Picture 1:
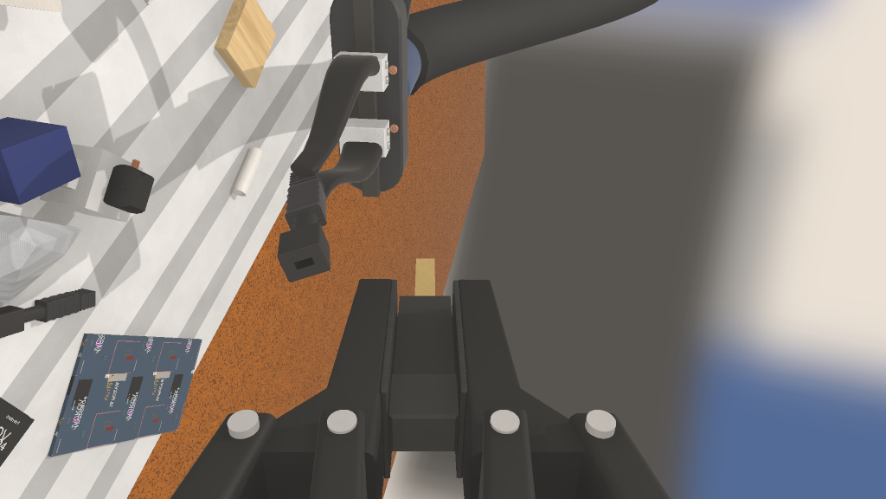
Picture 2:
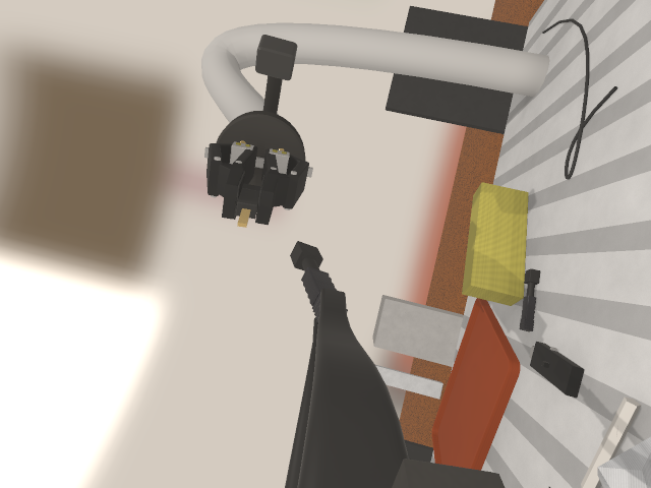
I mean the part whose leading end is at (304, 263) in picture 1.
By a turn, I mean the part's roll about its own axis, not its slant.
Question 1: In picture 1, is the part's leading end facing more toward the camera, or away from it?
toward
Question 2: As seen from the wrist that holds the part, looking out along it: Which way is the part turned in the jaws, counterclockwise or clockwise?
clockwise
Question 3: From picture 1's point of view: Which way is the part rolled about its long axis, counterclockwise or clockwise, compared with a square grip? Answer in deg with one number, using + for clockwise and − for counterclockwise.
-15
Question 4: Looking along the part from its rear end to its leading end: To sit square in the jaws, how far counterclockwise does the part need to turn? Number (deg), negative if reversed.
15
